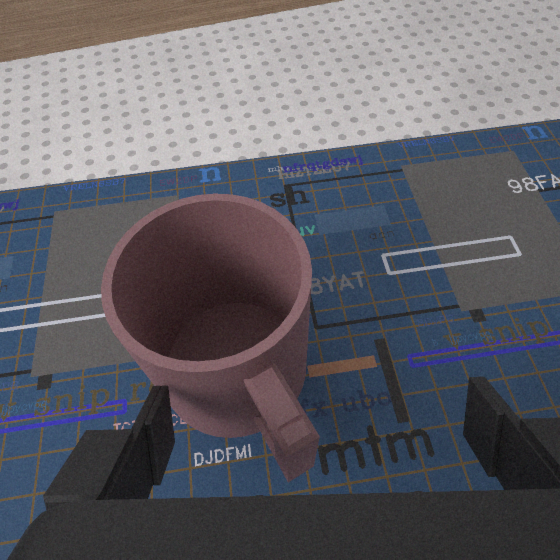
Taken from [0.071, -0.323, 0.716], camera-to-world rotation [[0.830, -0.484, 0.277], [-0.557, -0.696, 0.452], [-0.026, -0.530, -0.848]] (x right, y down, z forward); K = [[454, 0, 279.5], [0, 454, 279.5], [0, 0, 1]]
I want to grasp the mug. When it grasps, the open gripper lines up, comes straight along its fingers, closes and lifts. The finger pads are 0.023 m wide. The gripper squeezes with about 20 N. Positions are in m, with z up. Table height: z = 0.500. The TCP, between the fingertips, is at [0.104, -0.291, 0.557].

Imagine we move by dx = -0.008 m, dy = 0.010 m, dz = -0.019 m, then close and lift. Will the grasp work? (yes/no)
yes
